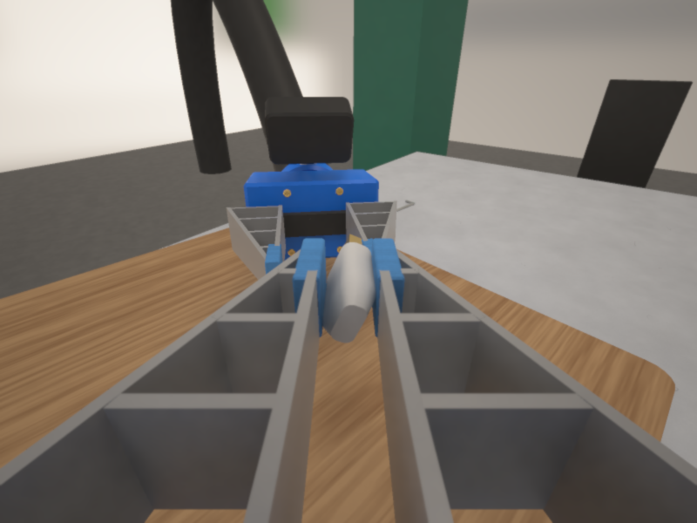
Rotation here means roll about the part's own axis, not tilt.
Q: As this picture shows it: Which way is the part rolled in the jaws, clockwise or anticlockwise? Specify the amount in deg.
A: Clockwise, 24°
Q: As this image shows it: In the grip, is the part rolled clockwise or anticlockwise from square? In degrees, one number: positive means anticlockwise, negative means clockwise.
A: -24
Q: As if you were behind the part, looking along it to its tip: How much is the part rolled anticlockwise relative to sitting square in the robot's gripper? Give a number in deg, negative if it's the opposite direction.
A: -24
